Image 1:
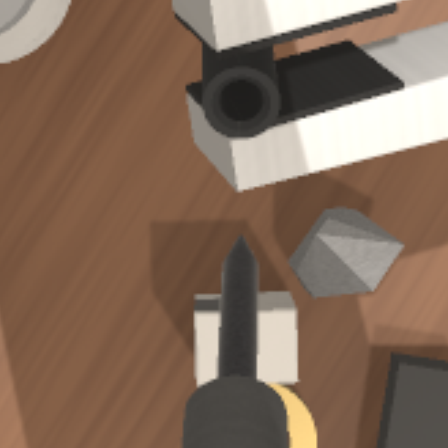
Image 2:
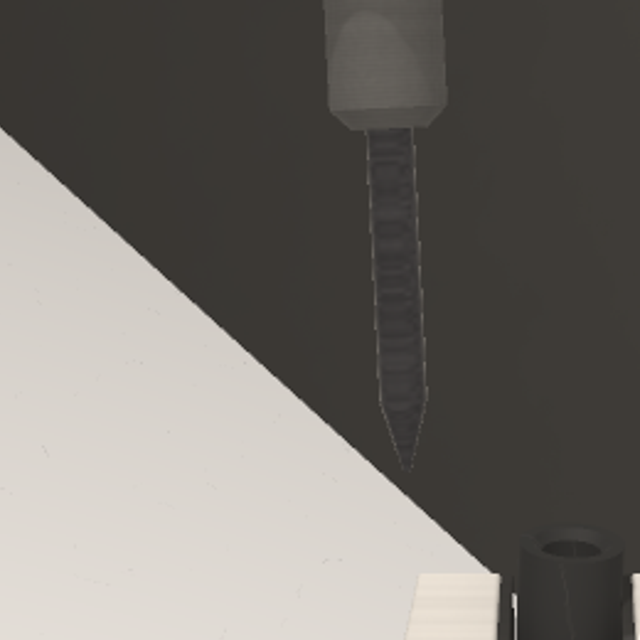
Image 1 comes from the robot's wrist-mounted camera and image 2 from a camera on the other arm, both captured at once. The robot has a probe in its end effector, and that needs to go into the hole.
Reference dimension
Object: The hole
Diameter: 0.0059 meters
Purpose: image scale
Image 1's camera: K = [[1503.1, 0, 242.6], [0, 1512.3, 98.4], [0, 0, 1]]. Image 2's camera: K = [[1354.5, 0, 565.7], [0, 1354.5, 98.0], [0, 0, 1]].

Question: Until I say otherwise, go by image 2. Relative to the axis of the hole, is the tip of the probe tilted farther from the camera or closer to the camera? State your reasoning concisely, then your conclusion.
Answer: If it were straight, the probe would be seen about 72° from end-on
It's seen about 75° from end-on
Its back end leans 75 - 72 = 3° farther from the camera, so its tip points closer to the camera
Final answer: closer
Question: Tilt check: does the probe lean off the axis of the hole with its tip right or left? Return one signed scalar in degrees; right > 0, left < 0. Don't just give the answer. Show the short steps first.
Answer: Tip at (407, 470)
30 mm back along its center line: (391, 167)
If it were straight, that would be at (418, 168)
The difference has a component of 28.4 px left
At about 10.21 px/mm, that's 28.4 / 10.21 = 2.8 mm
Its back end leans asin(2.8 / 30) = 5° that way, so its tip points right
Final answer: 5
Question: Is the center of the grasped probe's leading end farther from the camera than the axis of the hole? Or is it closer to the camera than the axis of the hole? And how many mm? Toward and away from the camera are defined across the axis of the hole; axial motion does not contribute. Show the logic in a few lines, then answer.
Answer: Image 2: tip at (407, 470), hole at (572, 542)
Image 1: tip at (241, 237), hole at (241, 103)
Let g be the gap along the axis, d the offset away from image 2's camera, and s the offset to the right in image 2
s ≈ -16.5 mm
In image 2 it looks 5.9 mm out along the axis: 0.93 g + 0.36 d + 0.02 s = 5.9
In image 1 it looks -1.2 mm across the axis (right is positive): -0.99 d - 0.1 s = -1.2
Solving: g = 5.6 mm, d = 2.9 mm
Final answer: 2.9 mm farther
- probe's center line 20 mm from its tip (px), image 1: (238, 329)
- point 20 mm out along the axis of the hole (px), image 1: (245, 168)
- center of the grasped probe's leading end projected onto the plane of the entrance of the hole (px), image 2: (404, 526)
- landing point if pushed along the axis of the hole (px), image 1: (240, 217)
